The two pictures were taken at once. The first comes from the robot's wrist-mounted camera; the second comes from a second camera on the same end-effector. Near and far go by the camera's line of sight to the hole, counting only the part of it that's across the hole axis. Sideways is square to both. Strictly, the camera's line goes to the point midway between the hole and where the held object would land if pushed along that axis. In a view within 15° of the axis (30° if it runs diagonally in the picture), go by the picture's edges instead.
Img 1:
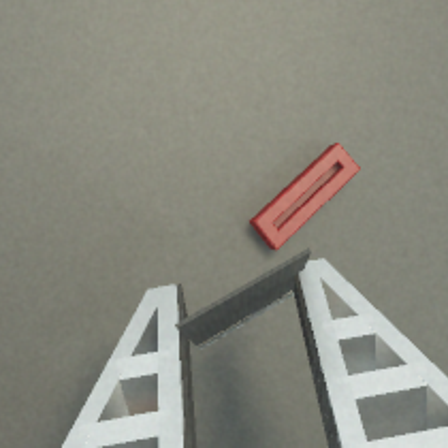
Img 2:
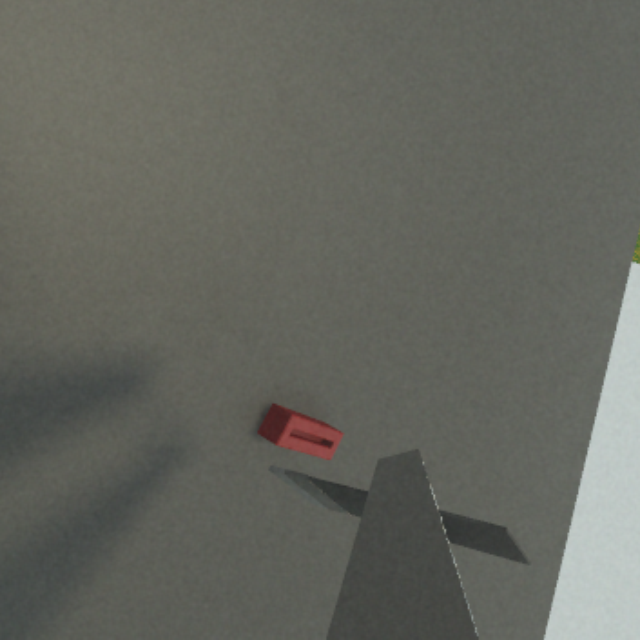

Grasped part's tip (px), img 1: (247, 319)
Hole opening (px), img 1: (309, 194)
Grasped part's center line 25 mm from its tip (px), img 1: (246, 306)
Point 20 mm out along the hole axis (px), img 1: (332, 190)
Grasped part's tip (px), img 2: (293, 486)
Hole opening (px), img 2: (313, 439)
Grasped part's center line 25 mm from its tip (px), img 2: (392, 513)
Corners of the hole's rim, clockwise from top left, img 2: (293, 428), (334, 442), (330, 448), (289, 435)
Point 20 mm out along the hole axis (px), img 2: (367, 473)
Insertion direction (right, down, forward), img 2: [-0.81, -0.25, 0.53]
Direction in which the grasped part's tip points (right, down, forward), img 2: [-0.89, -0.01, 0.45]
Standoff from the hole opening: 20 mm
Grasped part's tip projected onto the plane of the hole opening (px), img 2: (233, 444)
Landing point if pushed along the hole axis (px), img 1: (232, 308)

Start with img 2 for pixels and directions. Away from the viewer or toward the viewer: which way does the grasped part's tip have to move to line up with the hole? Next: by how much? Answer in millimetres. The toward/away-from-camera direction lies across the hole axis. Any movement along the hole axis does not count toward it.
30 mm away

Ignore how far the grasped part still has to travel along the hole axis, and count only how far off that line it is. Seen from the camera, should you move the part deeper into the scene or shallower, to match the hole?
Deeper

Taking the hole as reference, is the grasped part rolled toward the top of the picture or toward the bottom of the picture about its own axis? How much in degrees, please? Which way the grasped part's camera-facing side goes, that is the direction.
14° up

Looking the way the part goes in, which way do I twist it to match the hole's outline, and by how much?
Counterclockwise, 14°

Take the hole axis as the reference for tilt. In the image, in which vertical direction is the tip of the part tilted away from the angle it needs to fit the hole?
Down

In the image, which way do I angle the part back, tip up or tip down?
Tip up

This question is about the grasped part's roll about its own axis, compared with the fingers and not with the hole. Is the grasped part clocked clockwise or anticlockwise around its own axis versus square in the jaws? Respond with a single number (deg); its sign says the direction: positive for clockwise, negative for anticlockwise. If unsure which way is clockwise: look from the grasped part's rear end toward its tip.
-18

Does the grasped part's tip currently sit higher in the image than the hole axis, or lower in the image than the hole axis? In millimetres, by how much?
11 mm lower

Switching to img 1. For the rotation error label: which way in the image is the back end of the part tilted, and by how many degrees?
Left, 10°

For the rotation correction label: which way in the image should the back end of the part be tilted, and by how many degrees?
Right, 10°

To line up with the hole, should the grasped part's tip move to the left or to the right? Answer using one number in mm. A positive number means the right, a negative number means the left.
19

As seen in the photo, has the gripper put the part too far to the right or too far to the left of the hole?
It has put it too far to the left.
